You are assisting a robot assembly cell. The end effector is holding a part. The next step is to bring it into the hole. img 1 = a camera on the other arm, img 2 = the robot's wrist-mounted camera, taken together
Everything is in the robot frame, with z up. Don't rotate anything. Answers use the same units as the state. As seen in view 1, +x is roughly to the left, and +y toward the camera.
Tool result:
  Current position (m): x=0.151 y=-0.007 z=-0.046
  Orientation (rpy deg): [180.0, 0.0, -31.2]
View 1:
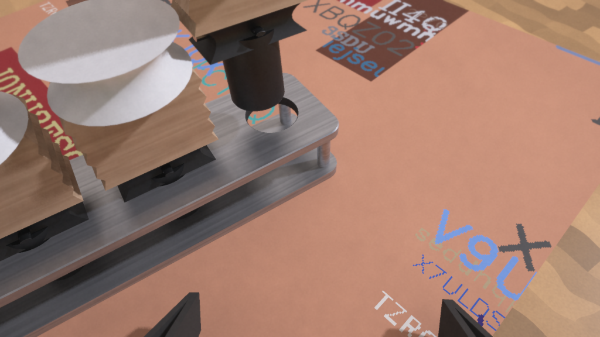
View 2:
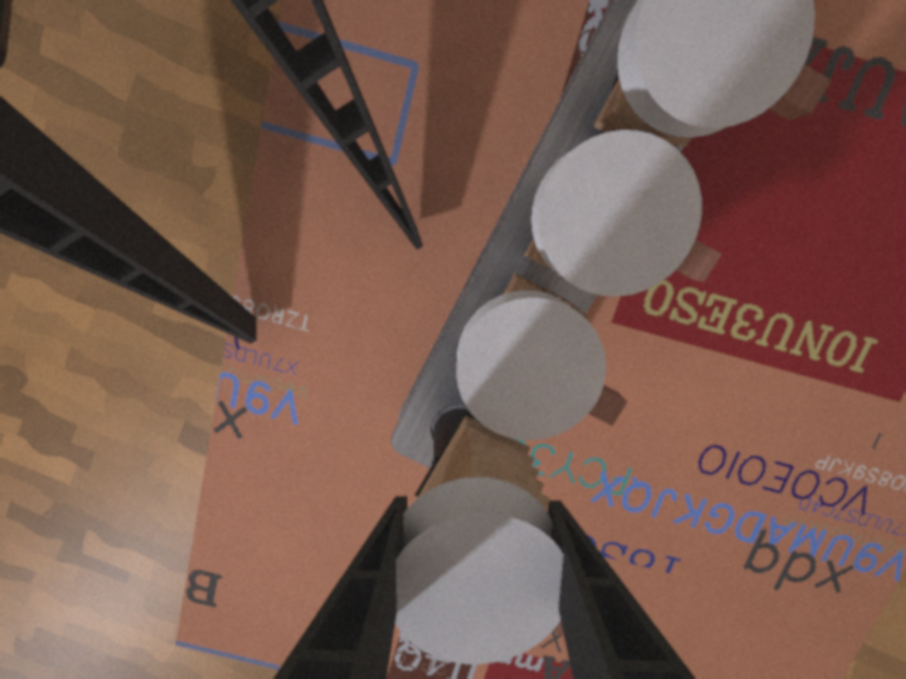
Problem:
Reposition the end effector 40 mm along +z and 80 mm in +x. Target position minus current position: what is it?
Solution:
x=0.080 y=0.000 z=0.040

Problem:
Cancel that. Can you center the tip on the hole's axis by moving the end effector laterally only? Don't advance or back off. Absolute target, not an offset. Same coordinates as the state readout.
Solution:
x=0.148 y=-0.011 z=-0.046

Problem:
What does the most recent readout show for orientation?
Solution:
[180.0, 0.0, -31.2]
